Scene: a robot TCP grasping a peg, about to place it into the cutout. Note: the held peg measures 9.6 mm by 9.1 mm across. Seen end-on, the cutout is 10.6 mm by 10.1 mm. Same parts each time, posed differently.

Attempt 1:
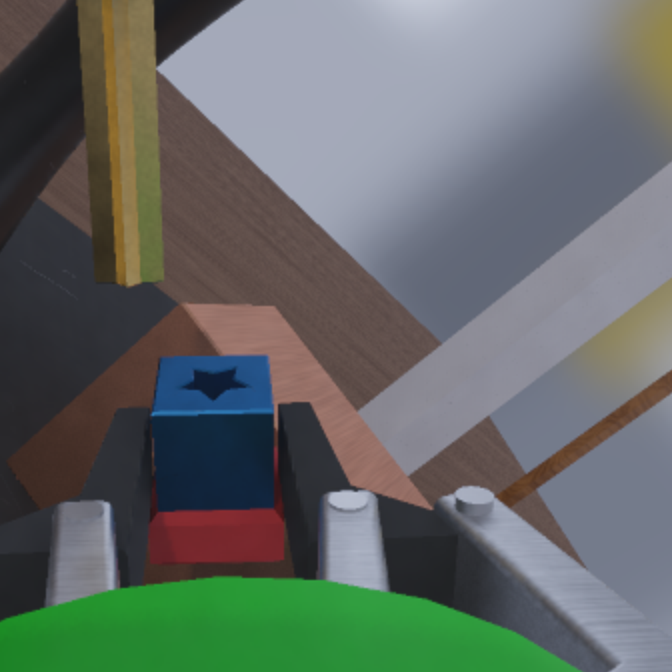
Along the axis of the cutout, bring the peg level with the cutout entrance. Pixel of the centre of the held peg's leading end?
(138, 384)

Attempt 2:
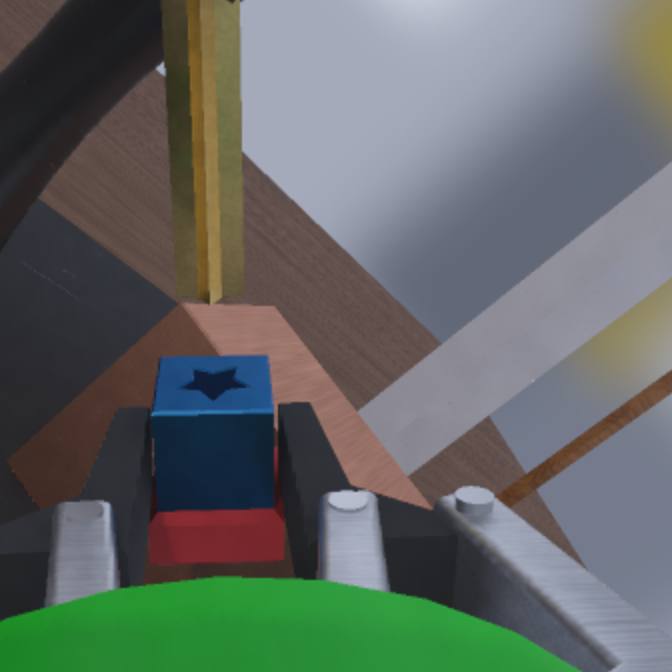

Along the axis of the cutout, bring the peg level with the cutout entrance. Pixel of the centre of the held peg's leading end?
(213, 381)

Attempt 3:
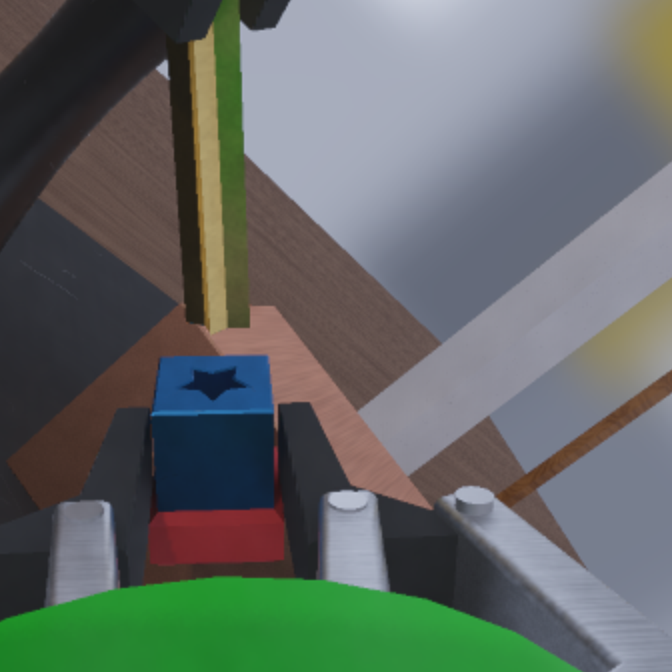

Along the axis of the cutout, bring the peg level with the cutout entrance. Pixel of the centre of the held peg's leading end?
(222, 385)
